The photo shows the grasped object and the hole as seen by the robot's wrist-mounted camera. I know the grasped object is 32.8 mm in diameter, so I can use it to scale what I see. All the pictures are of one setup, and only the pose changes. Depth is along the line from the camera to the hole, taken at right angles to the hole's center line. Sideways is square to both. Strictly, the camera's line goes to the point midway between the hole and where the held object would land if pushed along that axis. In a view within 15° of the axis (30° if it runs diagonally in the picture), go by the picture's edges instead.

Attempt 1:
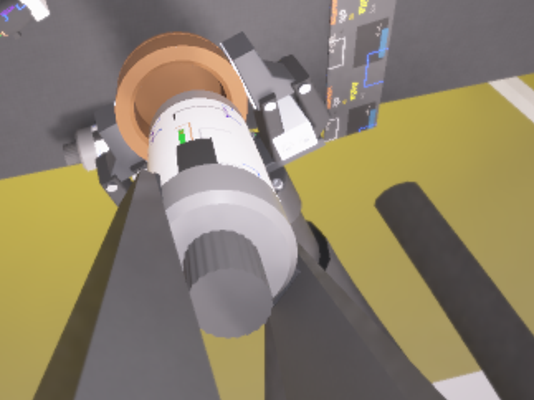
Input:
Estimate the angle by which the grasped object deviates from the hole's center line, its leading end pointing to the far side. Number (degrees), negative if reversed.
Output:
1.0
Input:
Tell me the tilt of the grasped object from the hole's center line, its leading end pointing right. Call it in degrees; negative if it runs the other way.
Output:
2.2

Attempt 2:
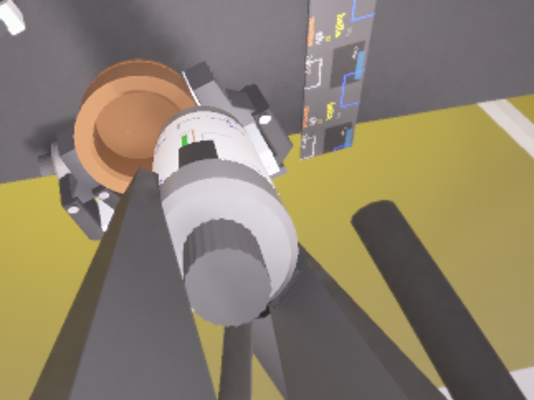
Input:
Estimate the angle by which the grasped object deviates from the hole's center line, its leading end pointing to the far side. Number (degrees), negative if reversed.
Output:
7.7
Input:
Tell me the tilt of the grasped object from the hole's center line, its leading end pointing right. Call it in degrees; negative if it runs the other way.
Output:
3.2

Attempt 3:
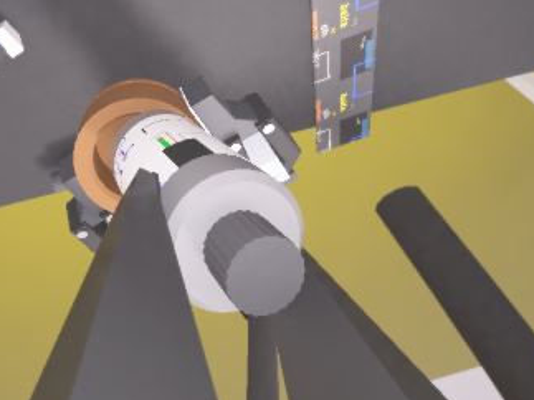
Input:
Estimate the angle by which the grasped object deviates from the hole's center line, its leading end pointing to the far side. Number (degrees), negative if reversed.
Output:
9.0
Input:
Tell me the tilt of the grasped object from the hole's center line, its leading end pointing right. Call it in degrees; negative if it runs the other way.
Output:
-13.4

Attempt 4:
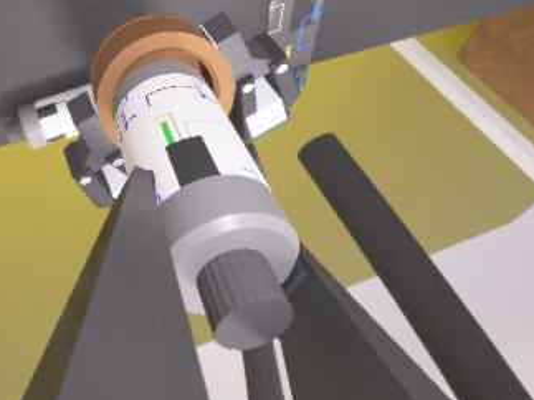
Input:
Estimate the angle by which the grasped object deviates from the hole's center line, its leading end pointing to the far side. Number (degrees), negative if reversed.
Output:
-8.2

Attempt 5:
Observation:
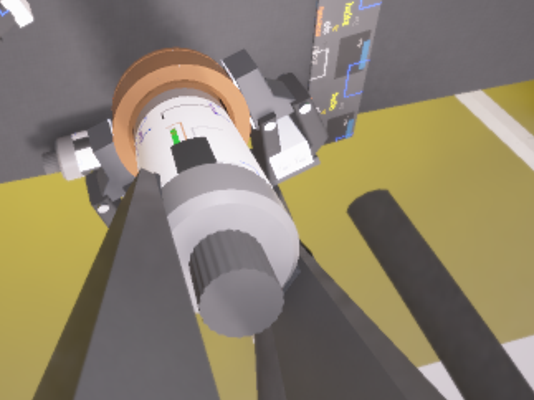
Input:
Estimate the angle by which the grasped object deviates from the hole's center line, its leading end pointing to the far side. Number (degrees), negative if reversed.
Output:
0.0
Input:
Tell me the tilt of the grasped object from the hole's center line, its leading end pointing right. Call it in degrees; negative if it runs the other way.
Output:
0.0

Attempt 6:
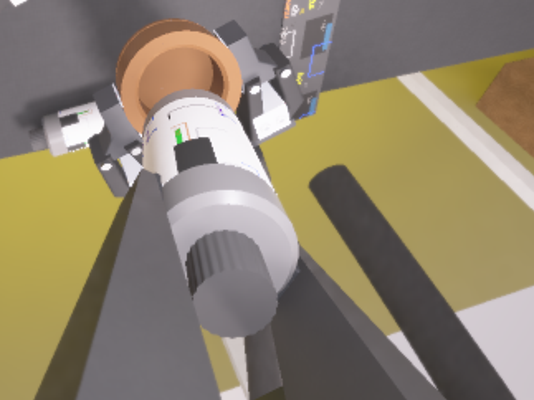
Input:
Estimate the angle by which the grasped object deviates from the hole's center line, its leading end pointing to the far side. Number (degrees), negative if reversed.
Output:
4.8
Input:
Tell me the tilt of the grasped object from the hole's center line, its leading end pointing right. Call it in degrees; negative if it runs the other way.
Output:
6.0

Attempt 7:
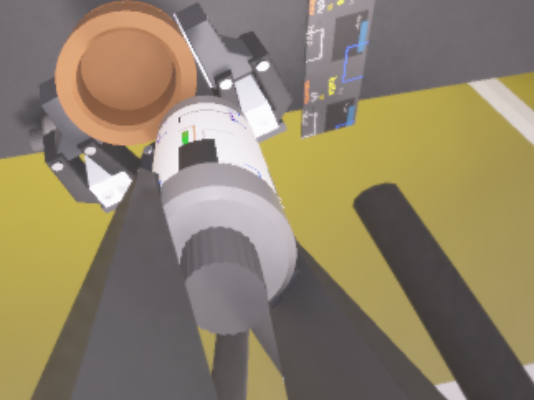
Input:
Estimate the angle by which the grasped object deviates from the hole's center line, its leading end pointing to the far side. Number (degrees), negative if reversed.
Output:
3.5
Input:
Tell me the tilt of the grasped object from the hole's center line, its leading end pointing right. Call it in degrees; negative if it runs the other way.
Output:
4.6
